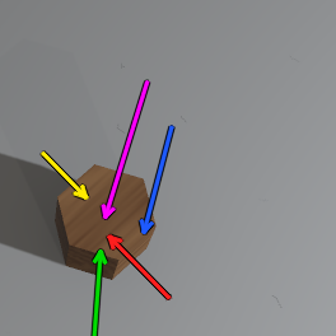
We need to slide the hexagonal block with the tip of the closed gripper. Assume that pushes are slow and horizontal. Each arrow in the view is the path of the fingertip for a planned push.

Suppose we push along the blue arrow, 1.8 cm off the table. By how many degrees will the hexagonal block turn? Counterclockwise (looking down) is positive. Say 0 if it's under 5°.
-30
